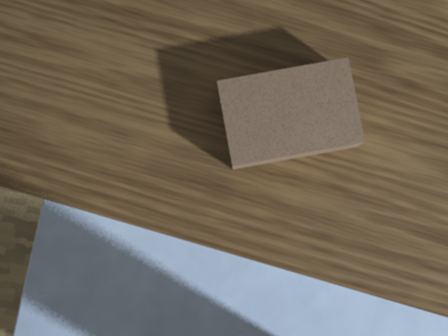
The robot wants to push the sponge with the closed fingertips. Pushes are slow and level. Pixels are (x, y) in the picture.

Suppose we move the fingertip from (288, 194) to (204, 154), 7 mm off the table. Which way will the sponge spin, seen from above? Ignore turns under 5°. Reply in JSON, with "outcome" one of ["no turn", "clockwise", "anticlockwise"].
{"outcome": "clockwise"}
